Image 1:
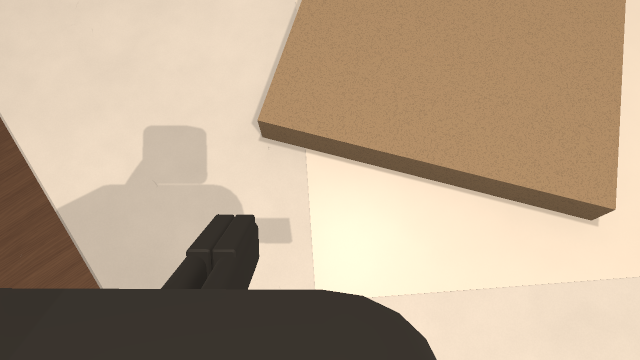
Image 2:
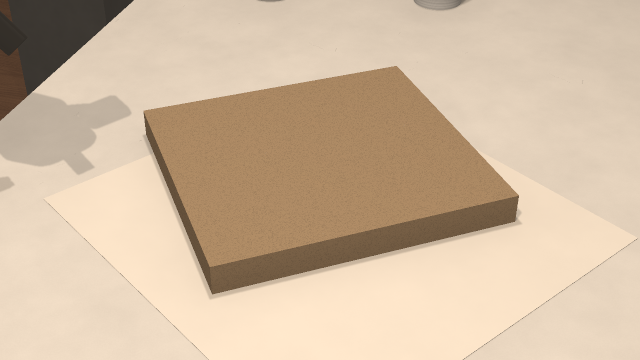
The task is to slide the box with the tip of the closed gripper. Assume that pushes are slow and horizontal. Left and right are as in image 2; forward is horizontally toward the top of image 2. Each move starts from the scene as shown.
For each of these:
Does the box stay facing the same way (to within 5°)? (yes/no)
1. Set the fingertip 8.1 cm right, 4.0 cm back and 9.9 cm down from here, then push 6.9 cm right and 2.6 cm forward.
yes
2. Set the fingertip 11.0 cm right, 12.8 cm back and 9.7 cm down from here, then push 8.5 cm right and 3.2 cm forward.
no
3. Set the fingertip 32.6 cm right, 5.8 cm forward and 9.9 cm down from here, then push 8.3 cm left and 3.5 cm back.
yes
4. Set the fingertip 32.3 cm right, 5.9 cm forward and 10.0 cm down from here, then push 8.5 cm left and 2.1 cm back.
no
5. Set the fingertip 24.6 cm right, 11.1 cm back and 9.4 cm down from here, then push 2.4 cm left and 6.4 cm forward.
yes
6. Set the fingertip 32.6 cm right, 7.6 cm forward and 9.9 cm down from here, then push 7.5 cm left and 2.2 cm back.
no
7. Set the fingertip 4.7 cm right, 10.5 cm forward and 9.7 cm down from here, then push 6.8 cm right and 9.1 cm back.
no
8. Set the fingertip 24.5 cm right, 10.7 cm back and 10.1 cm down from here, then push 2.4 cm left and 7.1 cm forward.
yes
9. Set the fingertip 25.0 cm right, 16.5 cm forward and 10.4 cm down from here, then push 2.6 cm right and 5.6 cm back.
no
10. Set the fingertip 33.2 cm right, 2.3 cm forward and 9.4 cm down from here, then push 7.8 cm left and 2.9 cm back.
no
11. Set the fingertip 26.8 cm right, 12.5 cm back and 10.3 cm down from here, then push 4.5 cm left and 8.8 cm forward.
yes
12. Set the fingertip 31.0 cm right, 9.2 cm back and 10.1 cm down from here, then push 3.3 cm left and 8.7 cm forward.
no
